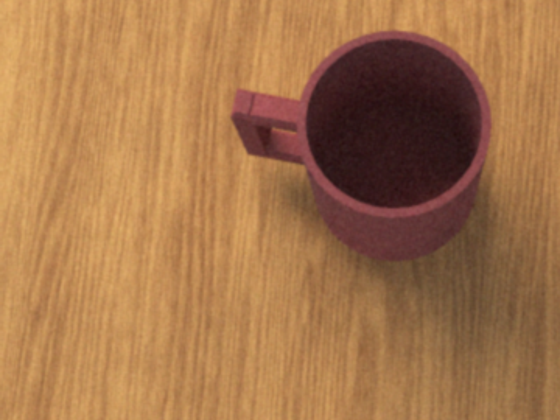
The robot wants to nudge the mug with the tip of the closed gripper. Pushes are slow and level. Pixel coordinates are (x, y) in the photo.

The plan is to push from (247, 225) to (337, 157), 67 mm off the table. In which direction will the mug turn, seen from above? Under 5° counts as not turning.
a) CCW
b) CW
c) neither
c
